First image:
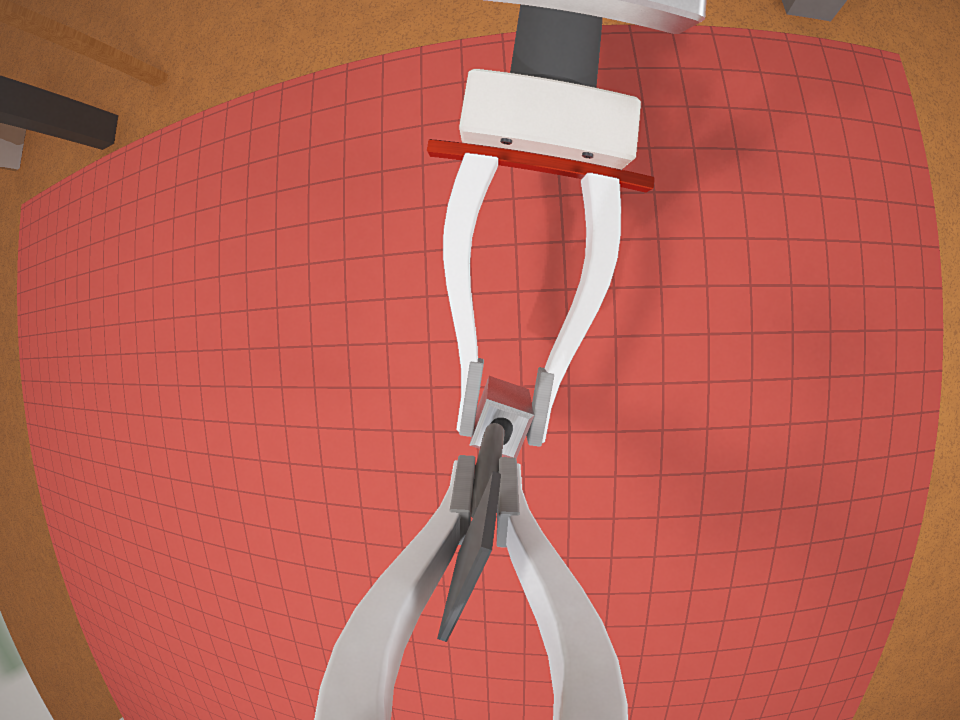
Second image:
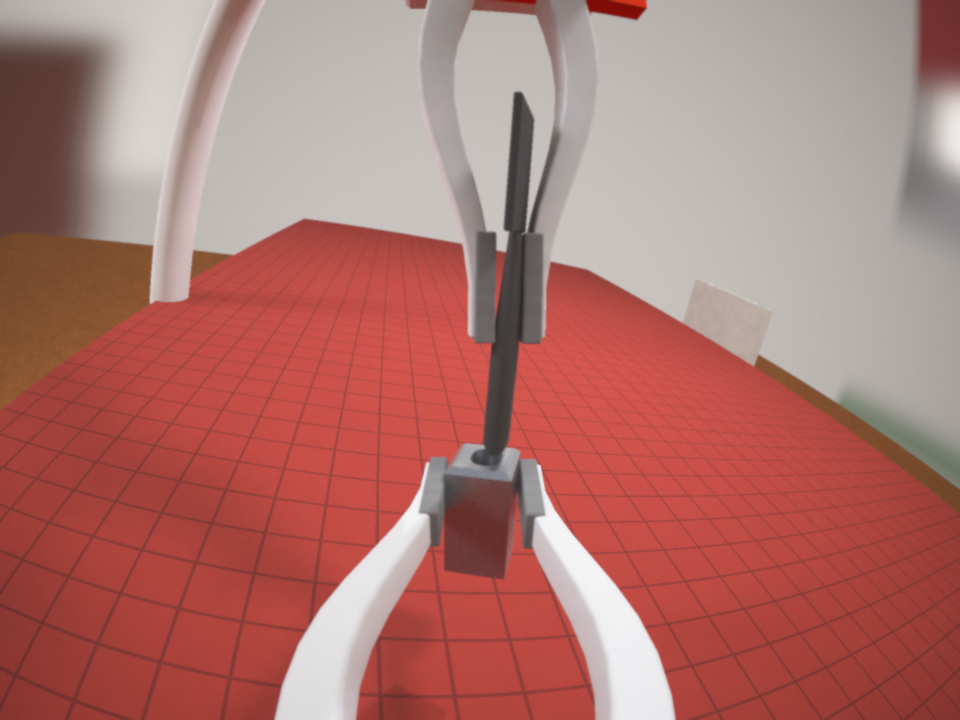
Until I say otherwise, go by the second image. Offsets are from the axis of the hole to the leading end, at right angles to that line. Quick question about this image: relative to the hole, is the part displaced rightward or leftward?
It's displaced rightward.

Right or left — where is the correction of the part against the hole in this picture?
Left

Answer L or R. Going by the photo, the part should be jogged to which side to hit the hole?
L

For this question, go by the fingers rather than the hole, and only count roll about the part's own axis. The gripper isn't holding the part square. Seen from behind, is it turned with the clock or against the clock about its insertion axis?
It's turned with the clock.

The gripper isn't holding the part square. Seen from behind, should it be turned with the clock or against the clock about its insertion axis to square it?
It should be turned against the clock.

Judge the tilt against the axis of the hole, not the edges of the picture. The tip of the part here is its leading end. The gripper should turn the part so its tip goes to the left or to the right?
So the tip goes to the right.
